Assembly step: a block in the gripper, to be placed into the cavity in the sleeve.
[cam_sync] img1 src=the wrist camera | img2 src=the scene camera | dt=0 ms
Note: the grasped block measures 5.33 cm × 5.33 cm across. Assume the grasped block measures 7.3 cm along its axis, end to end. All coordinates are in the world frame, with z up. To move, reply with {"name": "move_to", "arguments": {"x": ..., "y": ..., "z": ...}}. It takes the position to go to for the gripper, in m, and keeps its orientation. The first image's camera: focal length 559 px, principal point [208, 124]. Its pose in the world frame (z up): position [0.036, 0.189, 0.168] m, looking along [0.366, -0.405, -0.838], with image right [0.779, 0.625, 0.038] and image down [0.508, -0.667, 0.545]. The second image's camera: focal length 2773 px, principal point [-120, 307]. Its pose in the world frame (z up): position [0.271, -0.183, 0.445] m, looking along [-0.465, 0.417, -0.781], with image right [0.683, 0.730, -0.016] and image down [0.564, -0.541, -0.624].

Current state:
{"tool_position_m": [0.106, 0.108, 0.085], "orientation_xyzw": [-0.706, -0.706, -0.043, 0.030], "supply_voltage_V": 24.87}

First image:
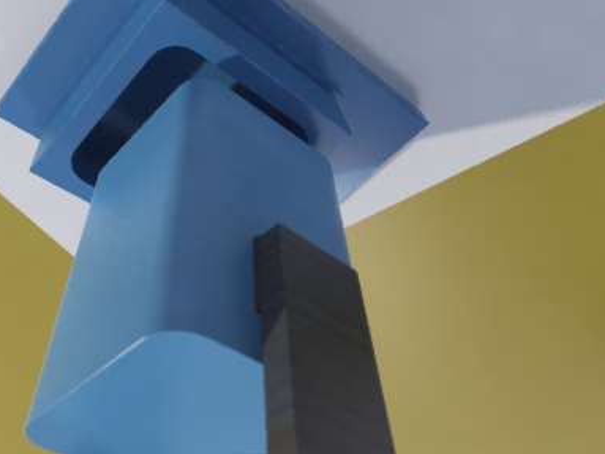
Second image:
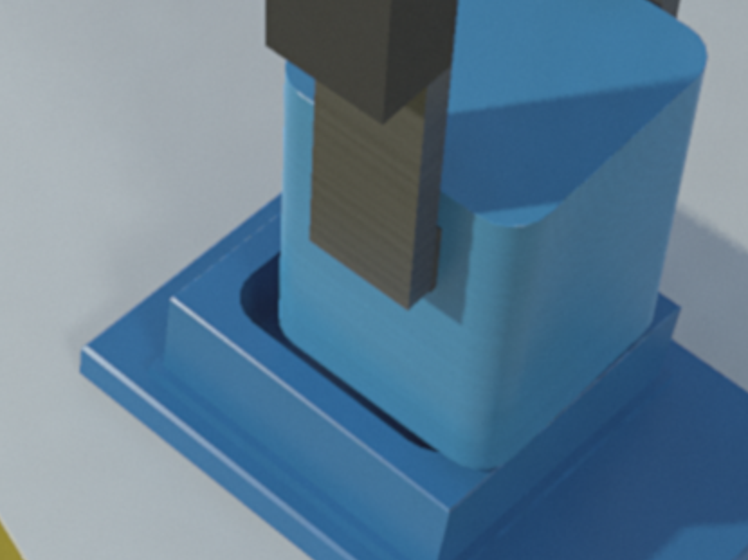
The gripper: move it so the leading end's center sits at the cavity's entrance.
{"name": "move_to", "arguments": {"x": 0.097, "y": 0.108, "z": 0.081}}
